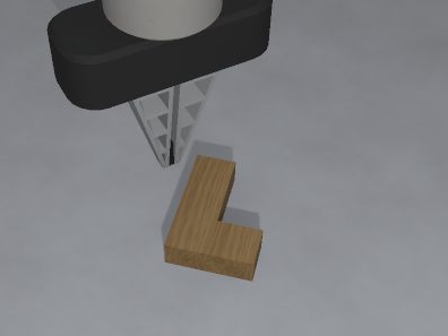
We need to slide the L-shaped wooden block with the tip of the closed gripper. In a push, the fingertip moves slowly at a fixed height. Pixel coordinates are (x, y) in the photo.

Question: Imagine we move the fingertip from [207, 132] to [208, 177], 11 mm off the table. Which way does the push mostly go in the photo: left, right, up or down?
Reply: down

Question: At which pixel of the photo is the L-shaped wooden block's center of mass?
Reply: [210, 221]

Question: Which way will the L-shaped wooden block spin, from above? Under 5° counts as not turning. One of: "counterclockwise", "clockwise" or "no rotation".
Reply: no rotation
